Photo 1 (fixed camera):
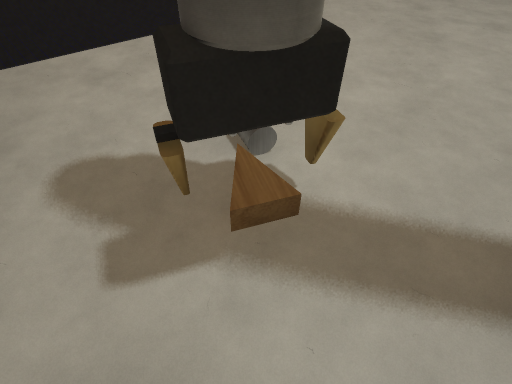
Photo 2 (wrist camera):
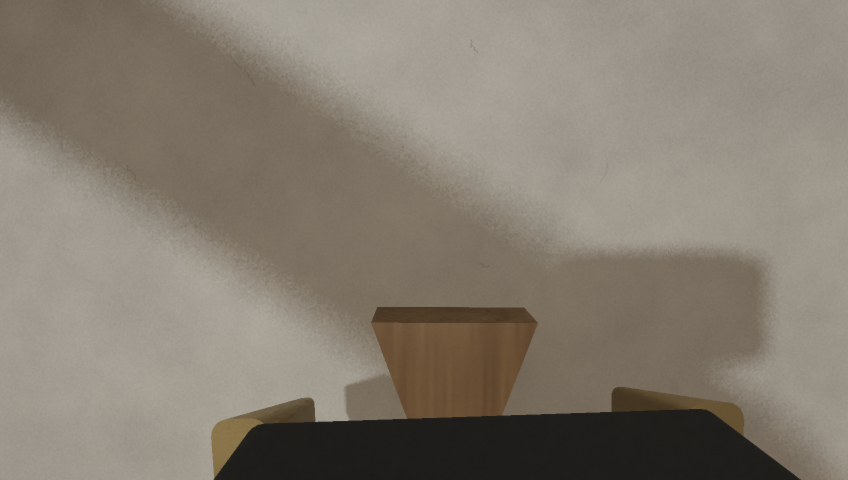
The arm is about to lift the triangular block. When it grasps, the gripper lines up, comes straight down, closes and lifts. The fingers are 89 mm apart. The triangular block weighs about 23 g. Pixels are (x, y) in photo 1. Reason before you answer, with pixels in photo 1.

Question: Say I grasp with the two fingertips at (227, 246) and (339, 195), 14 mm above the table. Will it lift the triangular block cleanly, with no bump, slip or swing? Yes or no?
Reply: Way in: clear.
Between the pads: nothing. They close 3 mm to the side of it.
Answer: No
